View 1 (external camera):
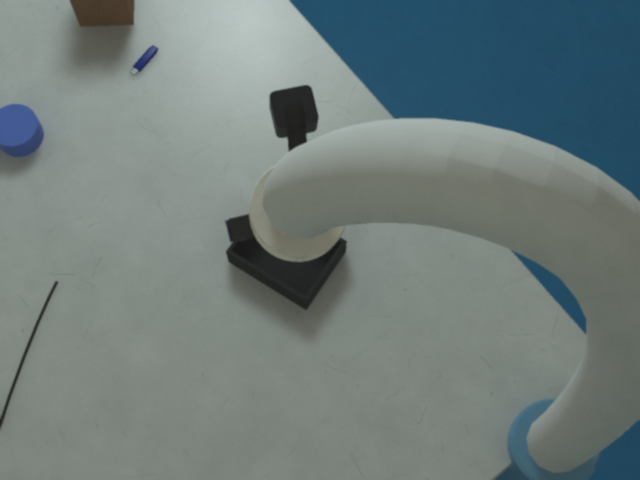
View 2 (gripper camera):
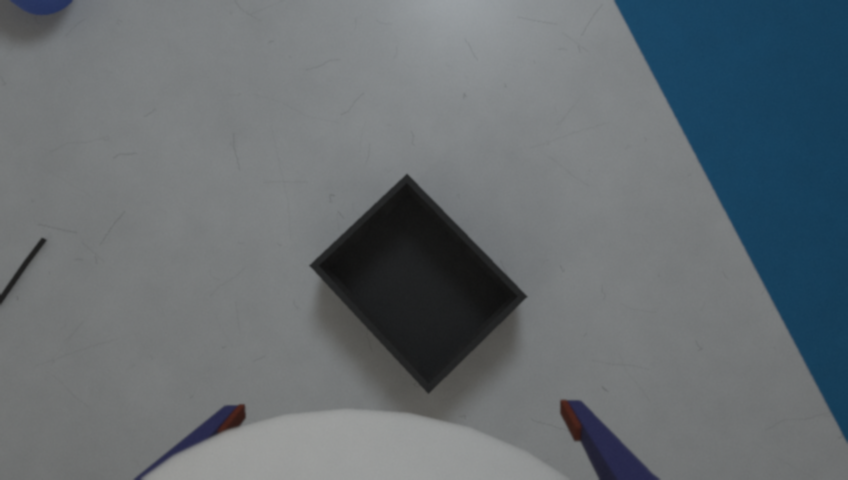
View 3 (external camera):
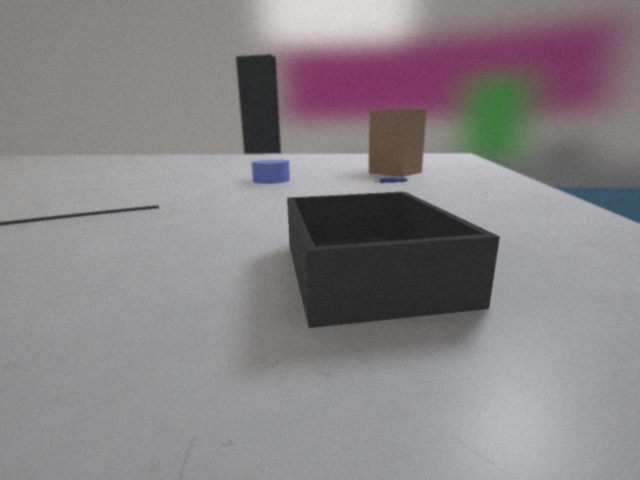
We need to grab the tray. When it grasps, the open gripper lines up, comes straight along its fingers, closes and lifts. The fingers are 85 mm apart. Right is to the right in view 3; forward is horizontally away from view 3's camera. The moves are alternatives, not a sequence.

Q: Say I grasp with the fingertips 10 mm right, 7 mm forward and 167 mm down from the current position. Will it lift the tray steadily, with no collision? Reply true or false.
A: false

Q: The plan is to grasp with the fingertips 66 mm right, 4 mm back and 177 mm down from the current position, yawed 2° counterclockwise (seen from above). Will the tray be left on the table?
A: No.

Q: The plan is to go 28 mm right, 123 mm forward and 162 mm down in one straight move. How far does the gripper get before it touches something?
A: All the way
